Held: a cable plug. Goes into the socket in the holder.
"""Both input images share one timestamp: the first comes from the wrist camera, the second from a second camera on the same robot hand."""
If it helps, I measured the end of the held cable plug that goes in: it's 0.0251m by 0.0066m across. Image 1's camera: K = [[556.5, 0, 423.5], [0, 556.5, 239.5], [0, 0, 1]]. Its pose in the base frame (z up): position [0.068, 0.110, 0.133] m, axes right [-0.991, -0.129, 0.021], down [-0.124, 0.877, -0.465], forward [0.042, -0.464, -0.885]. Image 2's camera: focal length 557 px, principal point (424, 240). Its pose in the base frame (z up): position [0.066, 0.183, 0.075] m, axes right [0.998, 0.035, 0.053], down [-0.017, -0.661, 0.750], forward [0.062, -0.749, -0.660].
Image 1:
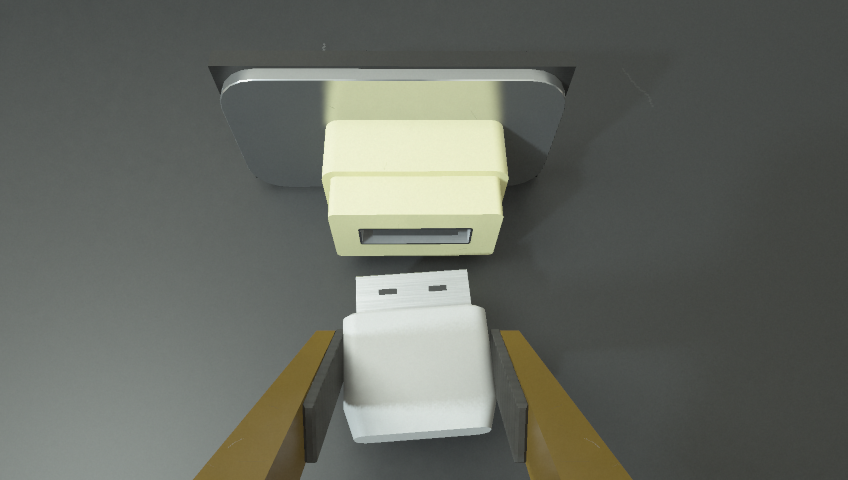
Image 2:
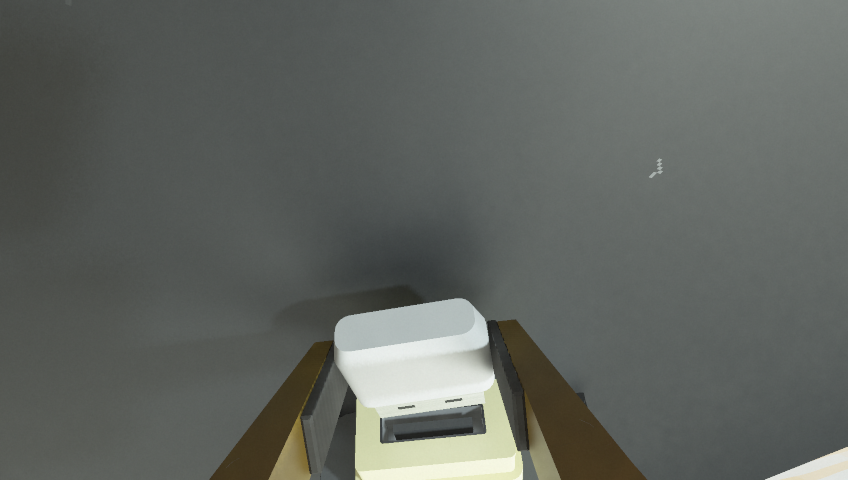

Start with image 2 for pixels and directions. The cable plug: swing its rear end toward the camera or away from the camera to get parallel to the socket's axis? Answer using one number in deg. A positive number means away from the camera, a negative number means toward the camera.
1
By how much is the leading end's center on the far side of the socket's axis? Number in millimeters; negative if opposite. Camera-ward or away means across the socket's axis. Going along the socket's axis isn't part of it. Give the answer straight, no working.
1.9
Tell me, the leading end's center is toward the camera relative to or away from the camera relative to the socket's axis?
Away
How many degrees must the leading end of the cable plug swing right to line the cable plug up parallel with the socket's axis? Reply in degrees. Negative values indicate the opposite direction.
-3
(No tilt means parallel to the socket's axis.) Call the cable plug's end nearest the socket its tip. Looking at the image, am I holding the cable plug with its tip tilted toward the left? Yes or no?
No
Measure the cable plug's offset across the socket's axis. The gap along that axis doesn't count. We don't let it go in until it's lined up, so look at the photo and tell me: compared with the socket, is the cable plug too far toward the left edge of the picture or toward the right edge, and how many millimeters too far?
Toward the right edge, 1.3 mm
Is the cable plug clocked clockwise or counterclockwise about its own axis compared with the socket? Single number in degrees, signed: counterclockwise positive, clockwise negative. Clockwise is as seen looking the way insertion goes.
1
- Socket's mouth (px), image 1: (415, 236)
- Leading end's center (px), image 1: (411, 278)
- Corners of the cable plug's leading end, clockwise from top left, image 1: (355, 276), (466, 268), (465, 281), (358, 288)
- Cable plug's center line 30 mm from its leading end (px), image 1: (421, 411)
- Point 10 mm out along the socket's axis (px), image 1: (416, 275)
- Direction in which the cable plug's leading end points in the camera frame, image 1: [-0.07, -0.87, 0.49]
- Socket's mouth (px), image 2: (432, 423)
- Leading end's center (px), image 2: (431, 397)
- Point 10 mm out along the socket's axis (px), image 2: (428, 406)
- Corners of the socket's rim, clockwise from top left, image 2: (382, 415), (481, 405), (484, 431), (382, 441)
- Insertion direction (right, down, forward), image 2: [0.11, 0.65, 0.75]
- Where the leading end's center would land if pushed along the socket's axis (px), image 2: (435, 415)
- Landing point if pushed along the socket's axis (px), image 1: (411, 240)
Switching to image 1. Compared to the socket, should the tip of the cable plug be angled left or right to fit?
Right.
